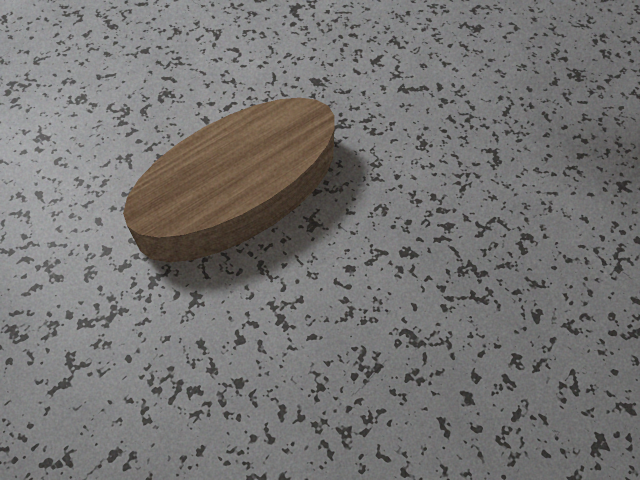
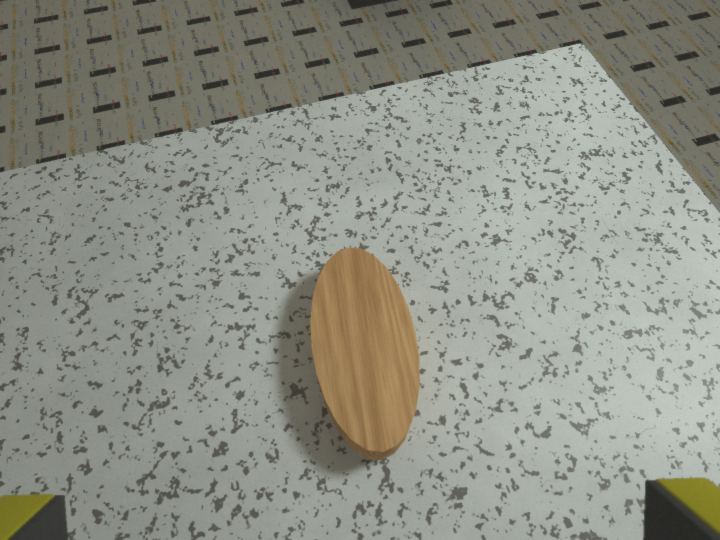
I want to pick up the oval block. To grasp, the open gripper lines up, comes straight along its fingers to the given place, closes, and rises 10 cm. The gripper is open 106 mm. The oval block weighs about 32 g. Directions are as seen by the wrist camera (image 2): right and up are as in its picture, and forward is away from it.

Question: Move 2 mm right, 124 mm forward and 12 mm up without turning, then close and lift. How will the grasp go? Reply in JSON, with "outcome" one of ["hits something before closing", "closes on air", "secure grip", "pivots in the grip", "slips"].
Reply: {"outcome": "secure grip"}
